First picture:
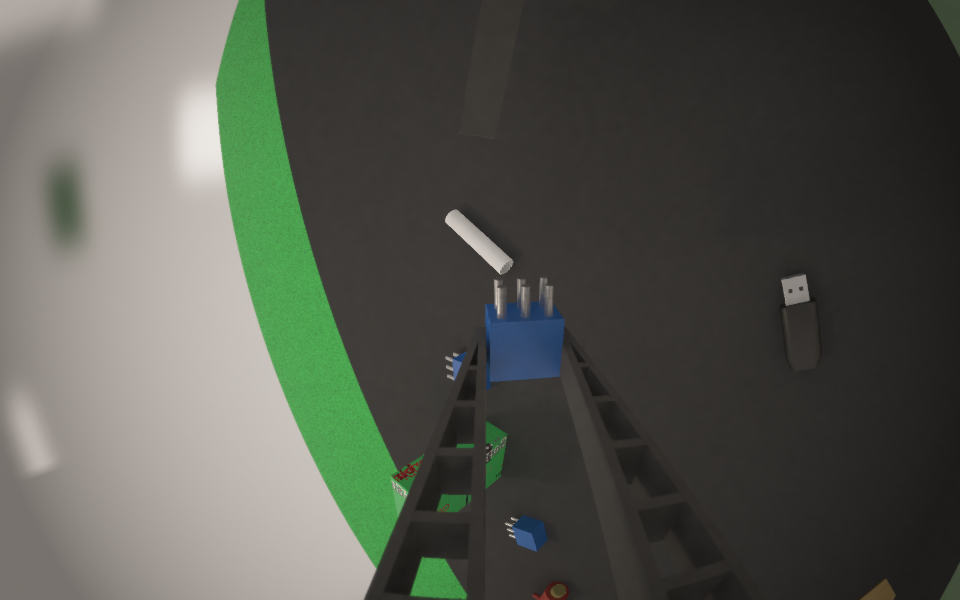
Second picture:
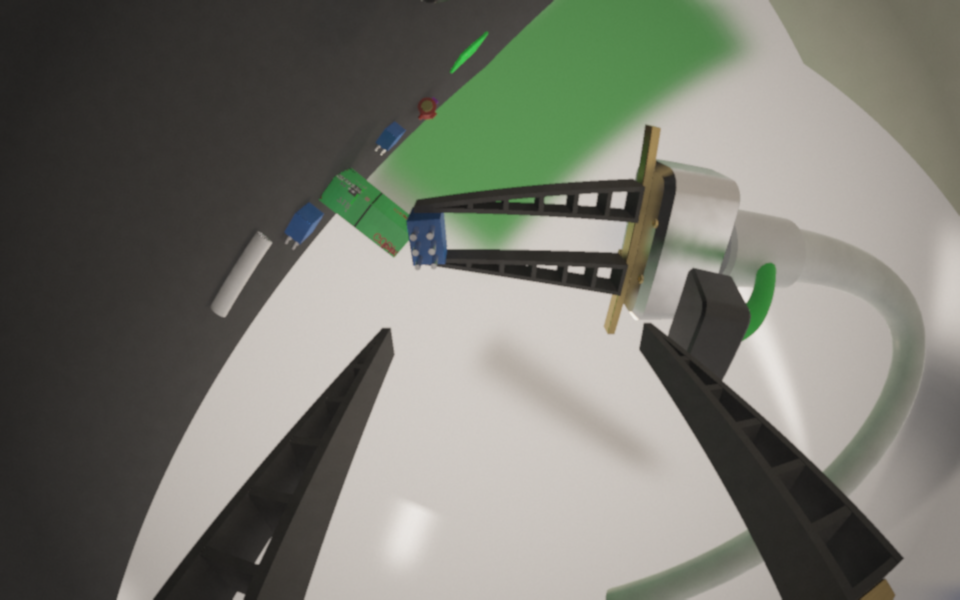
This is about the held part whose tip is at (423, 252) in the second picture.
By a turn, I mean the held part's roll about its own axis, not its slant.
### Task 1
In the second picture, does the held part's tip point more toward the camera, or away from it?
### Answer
toward
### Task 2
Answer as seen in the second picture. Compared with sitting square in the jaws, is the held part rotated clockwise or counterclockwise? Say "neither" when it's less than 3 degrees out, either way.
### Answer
counterclockwise
